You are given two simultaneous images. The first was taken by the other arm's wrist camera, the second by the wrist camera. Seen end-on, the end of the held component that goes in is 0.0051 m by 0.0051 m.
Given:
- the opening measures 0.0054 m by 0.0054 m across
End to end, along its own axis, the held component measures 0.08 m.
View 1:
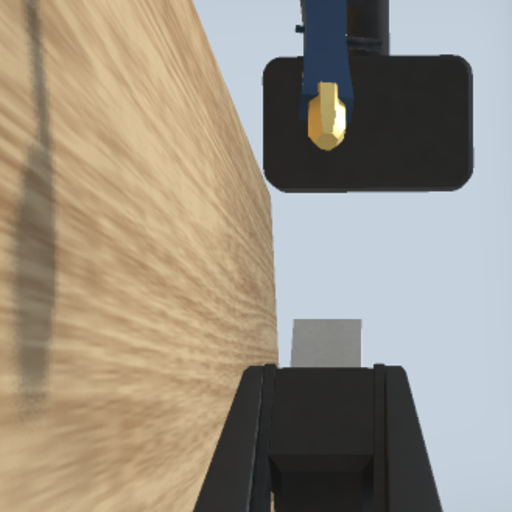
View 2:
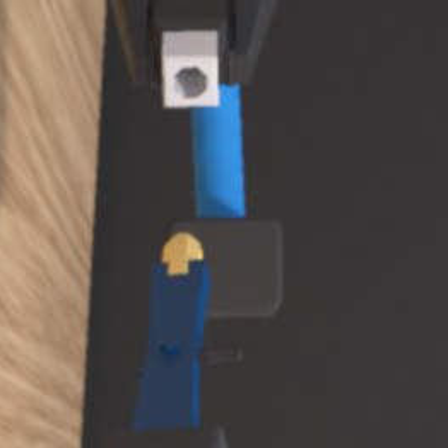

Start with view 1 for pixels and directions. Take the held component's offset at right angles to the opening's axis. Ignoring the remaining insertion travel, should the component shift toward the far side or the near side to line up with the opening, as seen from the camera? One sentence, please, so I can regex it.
It should shift toward the far side.
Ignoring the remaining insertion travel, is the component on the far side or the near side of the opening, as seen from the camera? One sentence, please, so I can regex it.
It is on the near side.
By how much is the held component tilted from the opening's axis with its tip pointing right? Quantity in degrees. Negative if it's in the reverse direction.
2
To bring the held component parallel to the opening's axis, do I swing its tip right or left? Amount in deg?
2° left
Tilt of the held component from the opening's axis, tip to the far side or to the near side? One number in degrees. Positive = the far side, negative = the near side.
1
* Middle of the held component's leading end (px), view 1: [326, 141]
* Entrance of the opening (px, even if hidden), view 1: [328, 340]
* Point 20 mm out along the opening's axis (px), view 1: [332, 236]
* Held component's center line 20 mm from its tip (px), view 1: [325, 60]
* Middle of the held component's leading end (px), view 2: [183, 241]
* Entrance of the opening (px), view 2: [190, 82]
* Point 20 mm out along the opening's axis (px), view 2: [188, 149]
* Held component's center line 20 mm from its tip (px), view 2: [175, 330]
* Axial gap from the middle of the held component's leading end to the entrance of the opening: 29.2 mm
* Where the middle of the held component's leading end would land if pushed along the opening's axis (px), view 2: [186, 137]
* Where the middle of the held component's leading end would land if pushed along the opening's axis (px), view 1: [319, 285]
